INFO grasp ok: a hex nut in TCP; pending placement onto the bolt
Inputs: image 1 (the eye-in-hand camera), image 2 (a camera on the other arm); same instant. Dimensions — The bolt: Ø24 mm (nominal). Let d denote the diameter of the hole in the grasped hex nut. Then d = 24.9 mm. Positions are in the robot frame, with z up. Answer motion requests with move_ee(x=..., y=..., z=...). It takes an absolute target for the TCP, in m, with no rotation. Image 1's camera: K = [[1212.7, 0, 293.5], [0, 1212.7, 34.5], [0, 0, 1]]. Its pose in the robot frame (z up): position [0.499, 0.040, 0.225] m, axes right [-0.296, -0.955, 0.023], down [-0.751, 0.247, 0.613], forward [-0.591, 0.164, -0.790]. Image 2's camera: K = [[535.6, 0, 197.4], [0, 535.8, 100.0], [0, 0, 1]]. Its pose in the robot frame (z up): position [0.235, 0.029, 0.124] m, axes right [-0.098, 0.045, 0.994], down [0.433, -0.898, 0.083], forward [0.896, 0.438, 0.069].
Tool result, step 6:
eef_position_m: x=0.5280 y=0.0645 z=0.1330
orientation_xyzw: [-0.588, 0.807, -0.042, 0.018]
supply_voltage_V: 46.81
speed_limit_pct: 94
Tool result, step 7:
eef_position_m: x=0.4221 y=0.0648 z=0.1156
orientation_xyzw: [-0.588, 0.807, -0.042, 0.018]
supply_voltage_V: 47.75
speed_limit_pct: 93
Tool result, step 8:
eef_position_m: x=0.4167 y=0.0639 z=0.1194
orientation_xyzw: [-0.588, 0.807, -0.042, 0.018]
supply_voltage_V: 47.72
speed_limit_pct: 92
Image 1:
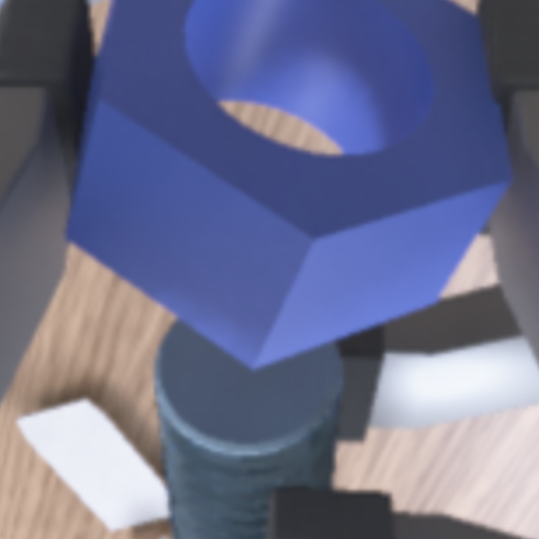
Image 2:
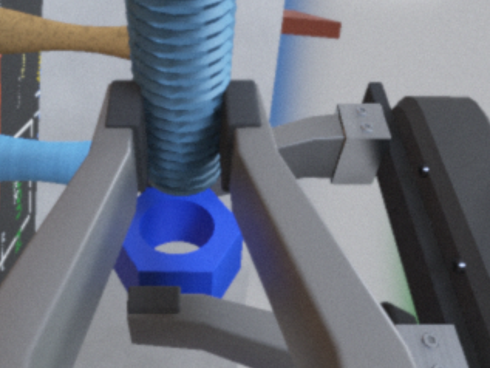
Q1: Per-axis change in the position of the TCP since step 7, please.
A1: x=-0.0054 y=-0.0009 z=0.0038
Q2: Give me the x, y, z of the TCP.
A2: x=0.4167 y=0.0639 z=0.1194
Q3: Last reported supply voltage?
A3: 47.72 V
